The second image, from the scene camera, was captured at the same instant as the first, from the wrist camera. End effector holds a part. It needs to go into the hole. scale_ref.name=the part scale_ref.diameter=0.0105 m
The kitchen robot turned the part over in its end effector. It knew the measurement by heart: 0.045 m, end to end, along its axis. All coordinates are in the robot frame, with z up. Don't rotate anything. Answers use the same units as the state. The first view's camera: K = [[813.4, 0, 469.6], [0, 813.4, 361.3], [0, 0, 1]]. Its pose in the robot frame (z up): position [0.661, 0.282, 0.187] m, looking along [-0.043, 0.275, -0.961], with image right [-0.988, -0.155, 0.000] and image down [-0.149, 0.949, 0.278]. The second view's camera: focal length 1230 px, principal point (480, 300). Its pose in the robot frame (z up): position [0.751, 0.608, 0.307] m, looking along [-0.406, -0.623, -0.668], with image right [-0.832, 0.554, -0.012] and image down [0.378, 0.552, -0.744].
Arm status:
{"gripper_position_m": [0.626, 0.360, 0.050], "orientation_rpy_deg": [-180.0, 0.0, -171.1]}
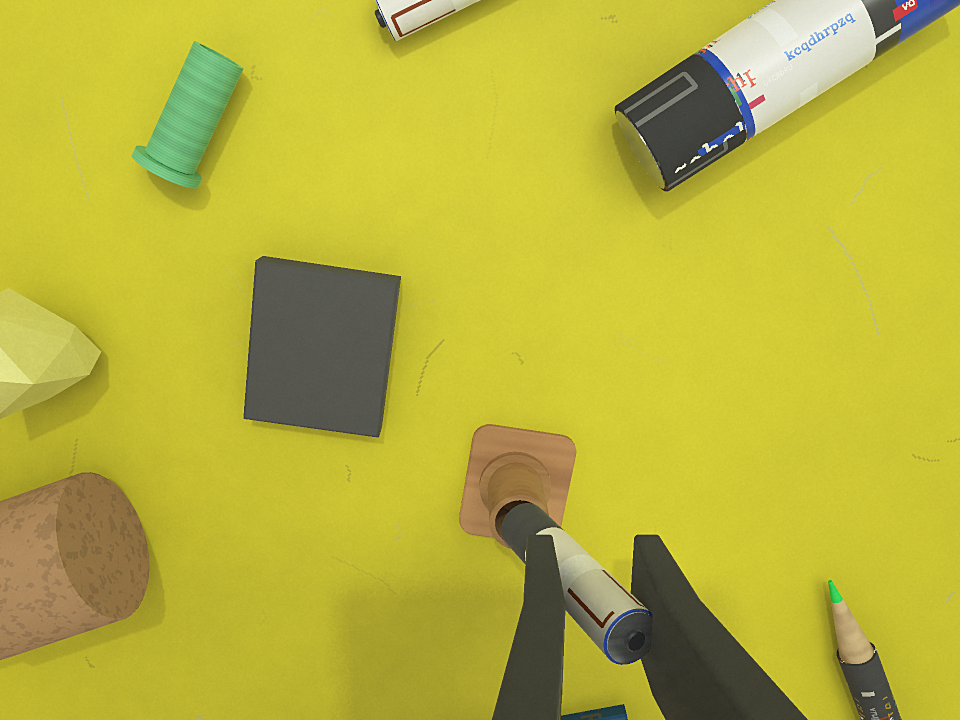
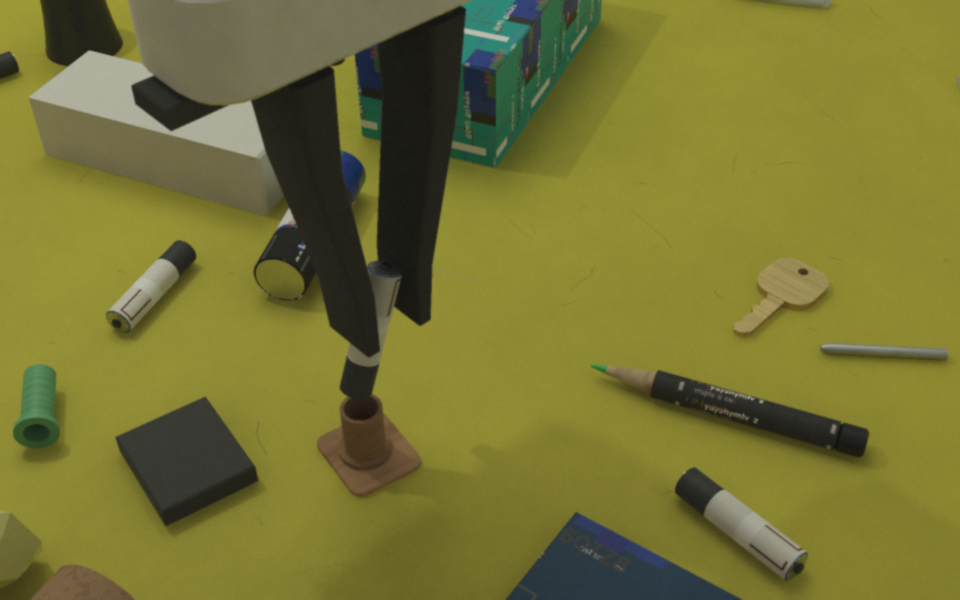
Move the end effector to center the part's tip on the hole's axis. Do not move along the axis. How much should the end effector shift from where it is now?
[0.000, 0.002, 0.000]
